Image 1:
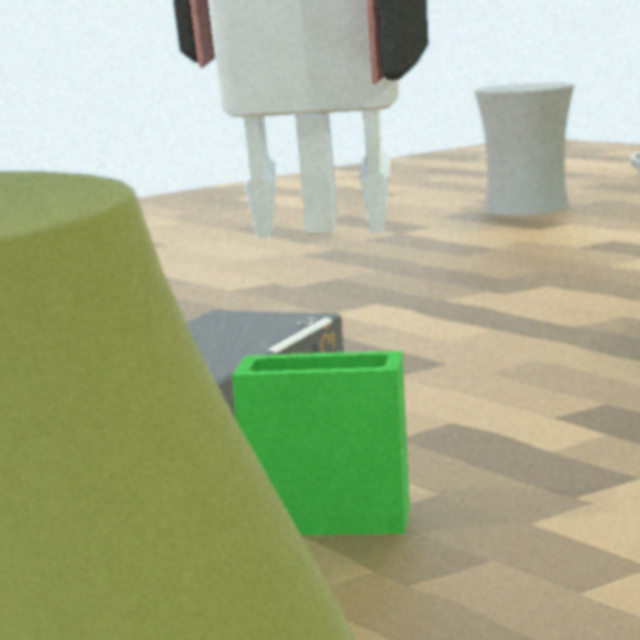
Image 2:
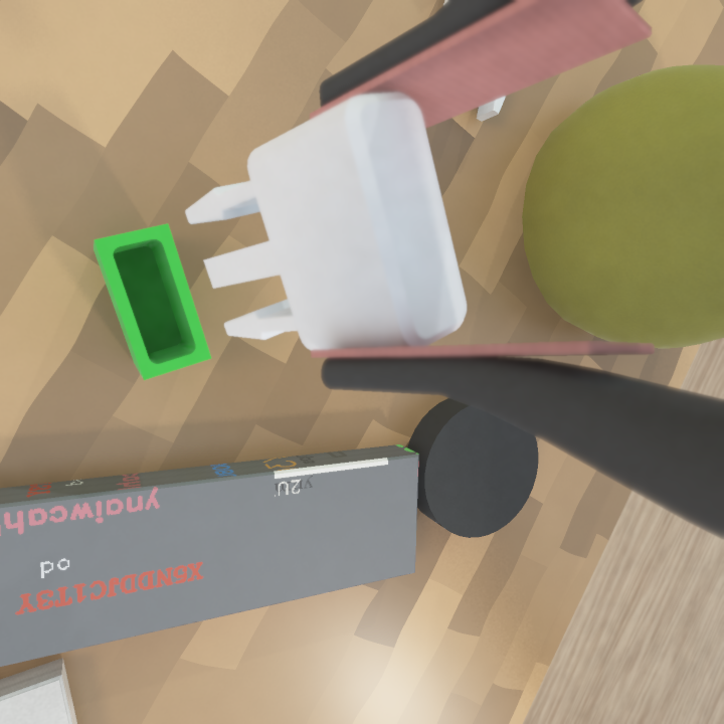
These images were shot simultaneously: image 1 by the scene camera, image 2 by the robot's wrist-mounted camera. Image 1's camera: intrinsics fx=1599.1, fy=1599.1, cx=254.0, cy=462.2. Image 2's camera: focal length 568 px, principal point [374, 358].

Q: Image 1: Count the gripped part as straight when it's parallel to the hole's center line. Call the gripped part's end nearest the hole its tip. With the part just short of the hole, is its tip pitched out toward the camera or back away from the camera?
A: Back away from the camera
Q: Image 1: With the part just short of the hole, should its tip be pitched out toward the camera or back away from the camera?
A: Out toward the camera
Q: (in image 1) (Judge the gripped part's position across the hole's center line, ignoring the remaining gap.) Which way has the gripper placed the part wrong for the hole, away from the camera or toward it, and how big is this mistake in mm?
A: Toward the camera, 10 mm.
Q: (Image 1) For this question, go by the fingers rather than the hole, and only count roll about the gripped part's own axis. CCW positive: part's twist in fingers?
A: +21°
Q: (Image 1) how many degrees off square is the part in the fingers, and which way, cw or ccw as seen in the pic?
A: 21° ccw
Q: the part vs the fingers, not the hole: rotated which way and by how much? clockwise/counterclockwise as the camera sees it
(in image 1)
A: counterclockwise, 21°
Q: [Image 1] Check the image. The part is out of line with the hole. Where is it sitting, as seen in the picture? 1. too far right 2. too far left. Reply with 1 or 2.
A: 1
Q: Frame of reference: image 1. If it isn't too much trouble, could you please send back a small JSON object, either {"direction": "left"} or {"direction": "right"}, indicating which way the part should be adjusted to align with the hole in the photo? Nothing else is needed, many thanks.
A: {"direction": "left"}
